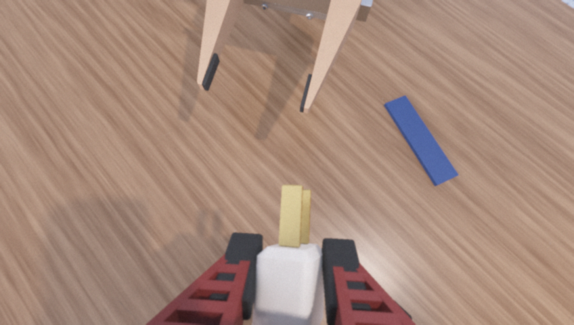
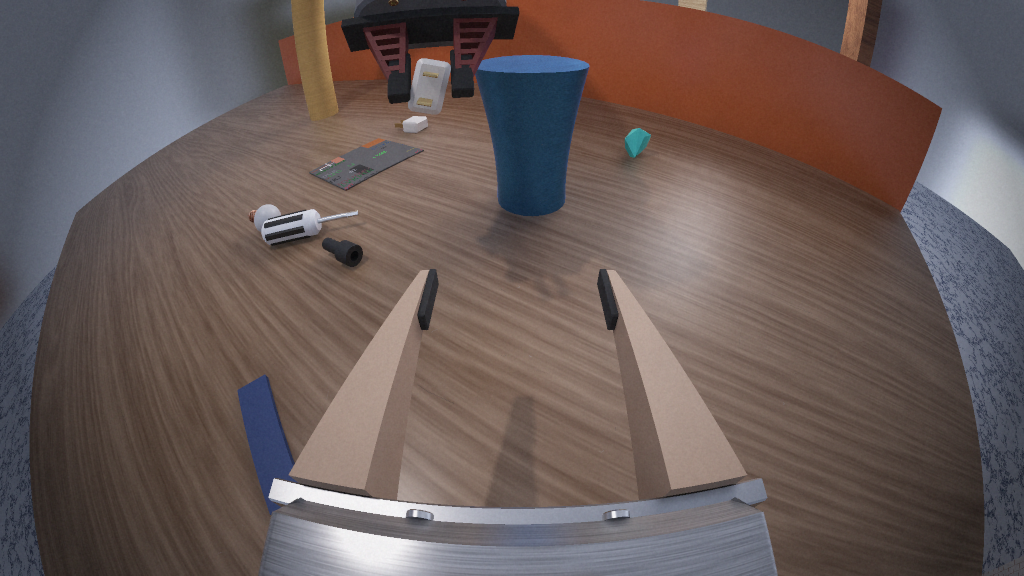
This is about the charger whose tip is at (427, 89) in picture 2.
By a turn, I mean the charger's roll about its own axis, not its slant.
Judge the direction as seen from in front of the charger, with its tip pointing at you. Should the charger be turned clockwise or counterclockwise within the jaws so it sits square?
Counterclockwise

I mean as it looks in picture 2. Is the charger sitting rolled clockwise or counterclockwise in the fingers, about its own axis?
Clockwise
